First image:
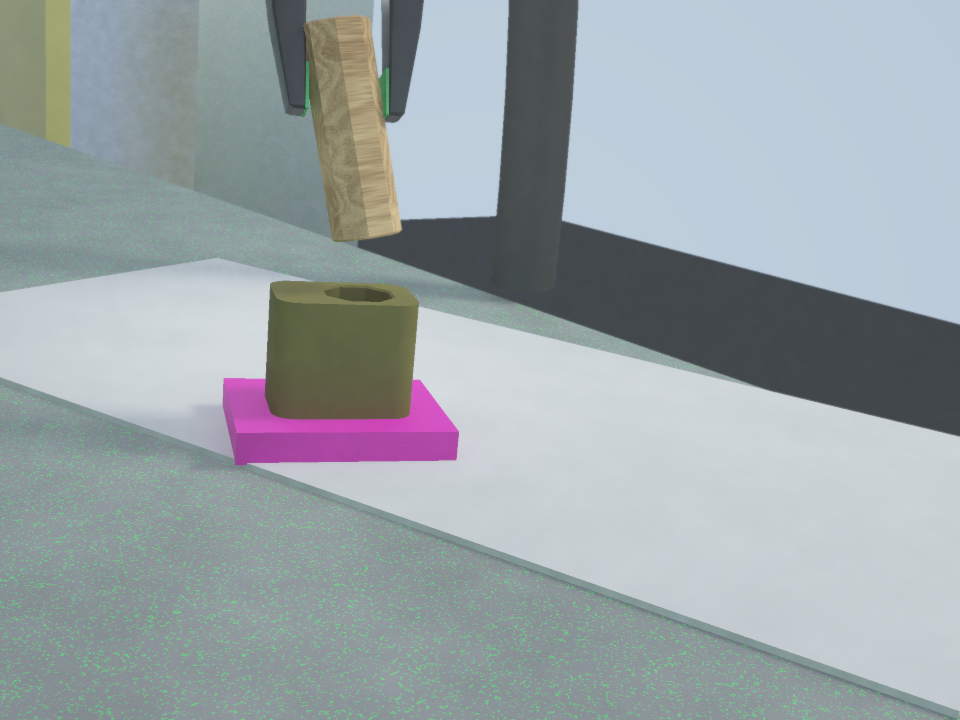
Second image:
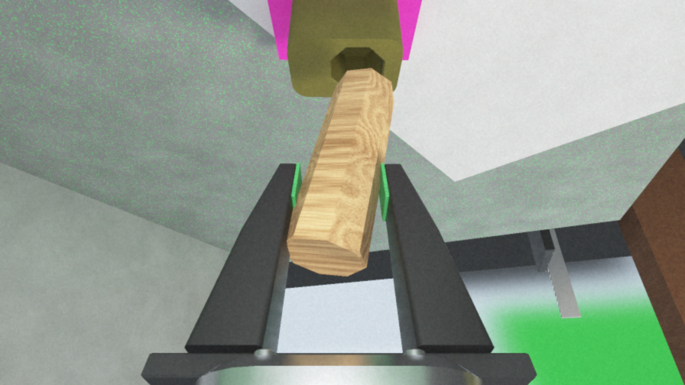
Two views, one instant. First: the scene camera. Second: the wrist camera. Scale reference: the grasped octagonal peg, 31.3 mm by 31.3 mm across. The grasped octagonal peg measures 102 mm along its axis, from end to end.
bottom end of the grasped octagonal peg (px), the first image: (367, 236)
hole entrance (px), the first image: (358, 293)
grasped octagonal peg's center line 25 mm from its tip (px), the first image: (359, 185)
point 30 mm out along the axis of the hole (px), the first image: (363, 231)
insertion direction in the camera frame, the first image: [-0.10, 0.96, 0.27]
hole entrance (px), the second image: (356, 70)
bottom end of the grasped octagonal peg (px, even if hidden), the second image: (365, 93)
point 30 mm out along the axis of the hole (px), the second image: (357, 107)
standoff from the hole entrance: 26.3 mm
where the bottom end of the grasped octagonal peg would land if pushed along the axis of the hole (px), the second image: (363, 60)
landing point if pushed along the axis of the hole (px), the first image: (363, 289)
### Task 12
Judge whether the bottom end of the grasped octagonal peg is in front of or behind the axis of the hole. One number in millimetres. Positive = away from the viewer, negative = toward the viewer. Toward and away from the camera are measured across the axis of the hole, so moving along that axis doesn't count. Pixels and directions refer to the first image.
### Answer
8.2
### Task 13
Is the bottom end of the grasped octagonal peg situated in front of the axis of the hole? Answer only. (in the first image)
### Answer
no
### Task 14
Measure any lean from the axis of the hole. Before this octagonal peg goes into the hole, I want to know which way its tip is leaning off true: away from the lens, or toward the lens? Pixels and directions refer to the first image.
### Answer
Toward the lens
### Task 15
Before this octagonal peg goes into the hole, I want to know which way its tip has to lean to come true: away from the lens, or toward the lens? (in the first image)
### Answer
Away from the lens
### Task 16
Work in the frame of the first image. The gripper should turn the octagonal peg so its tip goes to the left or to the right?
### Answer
So the tip goes to the left.
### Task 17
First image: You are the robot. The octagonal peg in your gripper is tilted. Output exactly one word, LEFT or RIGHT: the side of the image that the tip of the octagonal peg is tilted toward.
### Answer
RIGHT
